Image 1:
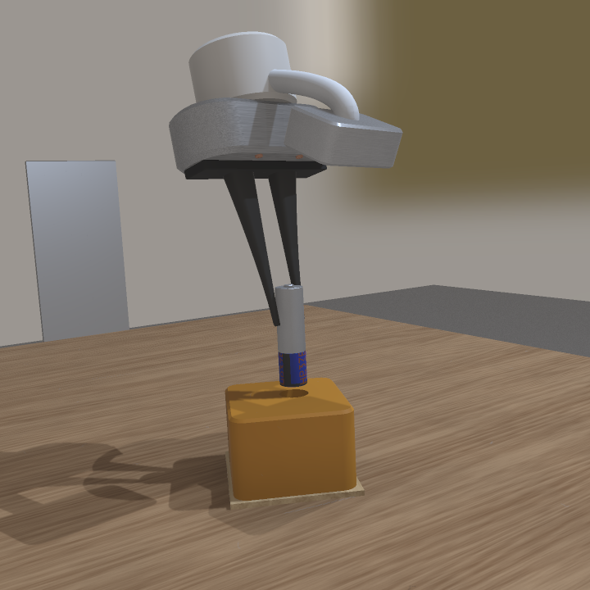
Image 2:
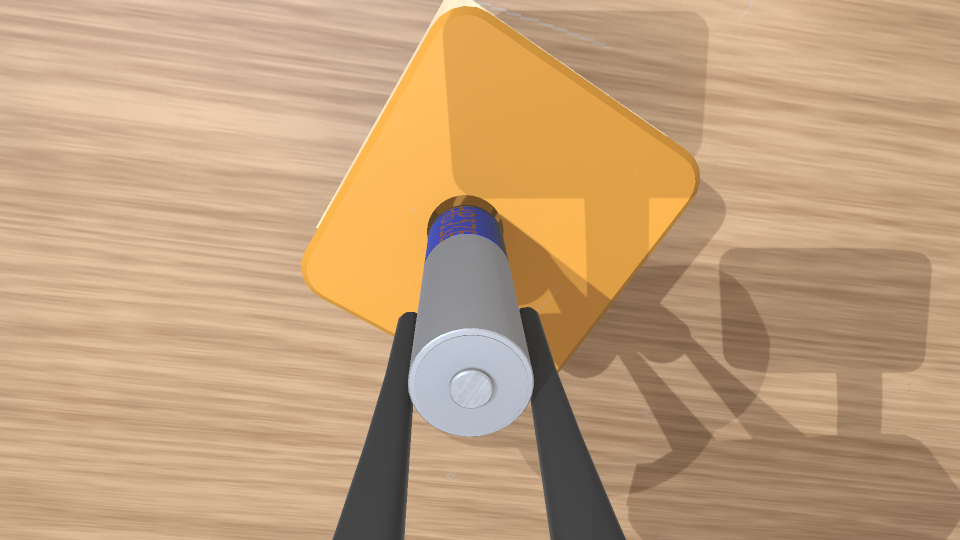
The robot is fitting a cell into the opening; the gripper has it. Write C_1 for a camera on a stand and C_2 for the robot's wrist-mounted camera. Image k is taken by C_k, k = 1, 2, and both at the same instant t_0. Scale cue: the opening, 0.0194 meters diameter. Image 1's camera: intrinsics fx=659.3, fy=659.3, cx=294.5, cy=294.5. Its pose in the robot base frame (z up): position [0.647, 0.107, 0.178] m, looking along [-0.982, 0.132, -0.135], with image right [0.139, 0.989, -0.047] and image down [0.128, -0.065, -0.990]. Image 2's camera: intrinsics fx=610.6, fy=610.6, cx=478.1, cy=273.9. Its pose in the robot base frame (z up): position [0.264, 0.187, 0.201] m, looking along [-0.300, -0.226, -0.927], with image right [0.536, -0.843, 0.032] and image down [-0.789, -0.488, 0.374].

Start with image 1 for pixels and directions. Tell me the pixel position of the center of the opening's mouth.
[293, 393]

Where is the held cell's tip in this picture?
[293, 383]

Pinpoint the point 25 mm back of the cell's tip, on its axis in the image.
[291, 346]

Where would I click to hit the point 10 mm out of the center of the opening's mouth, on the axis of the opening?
[293, 378]

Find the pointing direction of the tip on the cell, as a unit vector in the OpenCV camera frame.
[0.05, 0.99, 0.14]

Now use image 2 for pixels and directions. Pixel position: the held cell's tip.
[465, 240]

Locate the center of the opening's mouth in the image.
[465, 232]

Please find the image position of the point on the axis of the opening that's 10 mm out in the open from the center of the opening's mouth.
[465, 245]

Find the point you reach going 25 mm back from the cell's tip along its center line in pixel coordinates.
[467, 280]

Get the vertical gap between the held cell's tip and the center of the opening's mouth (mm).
6.6

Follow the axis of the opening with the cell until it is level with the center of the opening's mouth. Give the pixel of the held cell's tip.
[465, 232]

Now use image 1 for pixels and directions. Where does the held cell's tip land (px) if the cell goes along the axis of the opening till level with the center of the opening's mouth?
[293, 393]
